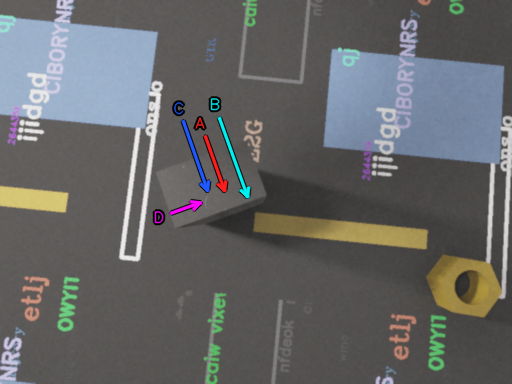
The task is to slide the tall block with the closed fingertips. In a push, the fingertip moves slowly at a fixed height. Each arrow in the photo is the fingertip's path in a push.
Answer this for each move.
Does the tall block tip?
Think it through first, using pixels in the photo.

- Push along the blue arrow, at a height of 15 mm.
Center of mass: [221, 191]
Path: [183, 121] to [207, 190]
The push is 15 mm up, and the edge of the base is 17 mm past the center of mass.
Tipping takes table friction over about 1.1, and most tables have less.
Answer: No.
